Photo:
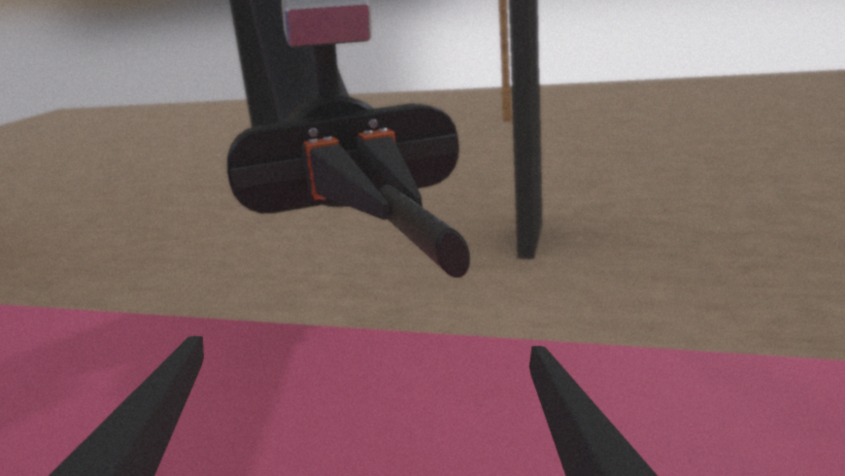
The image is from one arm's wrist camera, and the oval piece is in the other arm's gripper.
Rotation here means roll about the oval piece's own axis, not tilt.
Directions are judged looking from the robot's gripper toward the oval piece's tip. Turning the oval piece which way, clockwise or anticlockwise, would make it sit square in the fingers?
Anticlockwise
